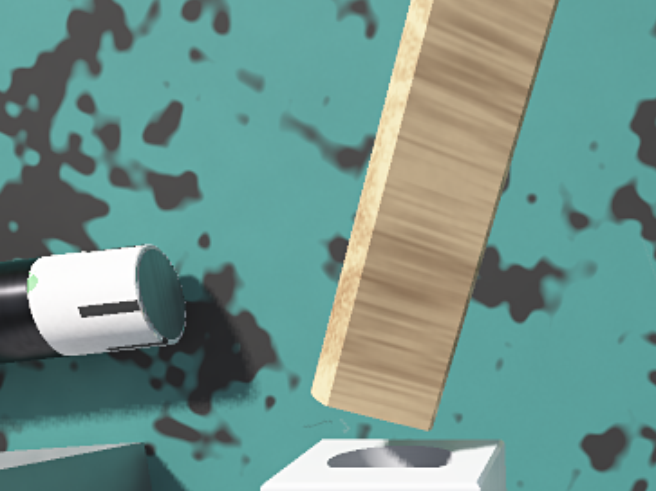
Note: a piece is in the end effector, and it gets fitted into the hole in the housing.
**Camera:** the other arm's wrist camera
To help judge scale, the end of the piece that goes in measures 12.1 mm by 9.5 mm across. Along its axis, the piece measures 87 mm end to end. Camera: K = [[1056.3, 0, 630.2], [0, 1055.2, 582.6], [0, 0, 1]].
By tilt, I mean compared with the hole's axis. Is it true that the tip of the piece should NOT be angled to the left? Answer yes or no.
yes

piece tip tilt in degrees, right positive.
-19.2

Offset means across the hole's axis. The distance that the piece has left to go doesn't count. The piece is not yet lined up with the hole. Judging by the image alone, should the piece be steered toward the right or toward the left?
Toward the right

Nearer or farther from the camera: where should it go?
nearer

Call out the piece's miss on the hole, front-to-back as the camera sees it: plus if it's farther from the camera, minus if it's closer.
+2.9 mm
